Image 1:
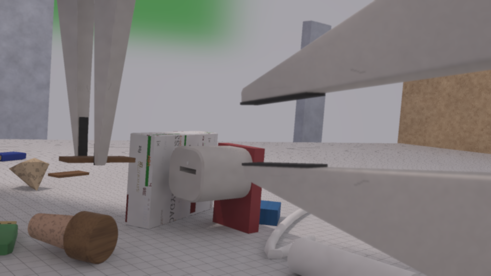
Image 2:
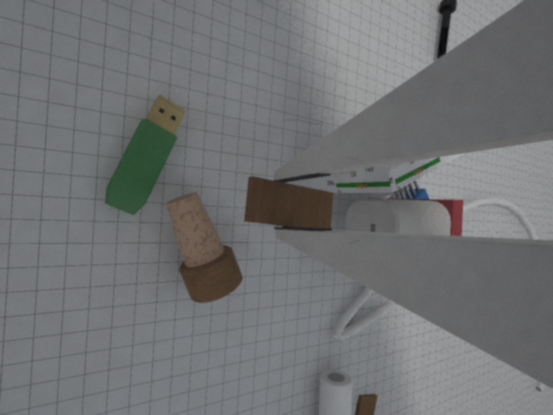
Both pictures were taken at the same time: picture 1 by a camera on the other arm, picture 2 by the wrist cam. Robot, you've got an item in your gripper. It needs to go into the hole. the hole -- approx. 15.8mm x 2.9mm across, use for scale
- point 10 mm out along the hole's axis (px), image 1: (174,170)
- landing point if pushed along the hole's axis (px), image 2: (383,212)
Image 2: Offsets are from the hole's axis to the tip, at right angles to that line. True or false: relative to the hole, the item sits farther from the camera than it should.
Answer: False
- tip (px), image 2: (330,211)
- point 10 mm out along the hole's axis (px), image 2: (357,241)
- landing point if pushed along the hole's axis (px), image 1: (174,158)
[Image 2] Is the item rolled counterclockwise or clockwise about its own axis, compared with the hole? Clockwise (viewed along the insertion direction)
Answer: counterclockwise
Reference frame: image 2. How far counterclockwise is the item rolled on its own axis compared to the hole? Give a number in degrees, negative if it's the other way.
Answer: 3
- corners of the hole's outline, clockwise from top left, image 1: (179,165), (196,169), (195,174), (179,170)
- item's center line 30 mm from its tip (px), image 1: (77,159)
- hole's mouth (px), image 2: (372,240)
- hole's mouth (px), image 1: (187,170)
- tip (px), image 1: (129,159)
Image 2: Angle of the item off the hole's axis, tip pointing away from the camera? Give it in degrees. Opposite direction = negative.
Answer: 1
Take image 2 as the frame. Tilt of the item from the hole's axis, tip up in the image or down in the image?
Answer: down
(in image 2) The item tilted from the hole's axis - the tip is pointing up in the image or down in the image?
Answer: down
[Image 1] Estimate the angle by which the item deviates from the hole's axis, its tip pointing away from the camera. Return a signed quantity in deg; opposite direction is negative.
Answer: -6
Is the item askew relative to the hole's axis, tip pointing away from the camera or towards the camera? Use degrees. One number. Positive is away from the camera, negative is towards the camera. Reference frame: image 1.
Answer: -6
